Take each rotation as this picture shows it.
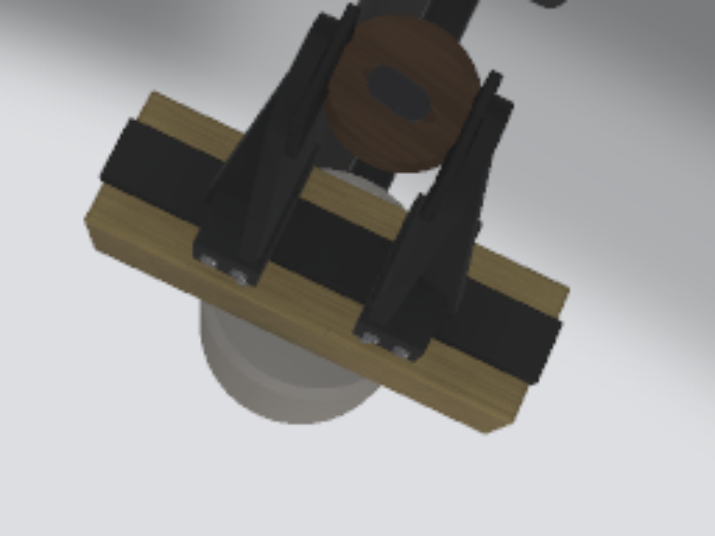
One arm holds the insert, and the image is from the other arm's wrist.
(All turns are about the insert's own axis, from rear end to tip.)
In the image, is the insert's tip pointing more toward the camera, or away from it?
Toward
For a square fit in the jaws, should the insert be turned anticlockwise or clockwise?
Anticlockwise
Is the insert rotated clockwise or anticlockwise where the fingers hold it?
Clockwise
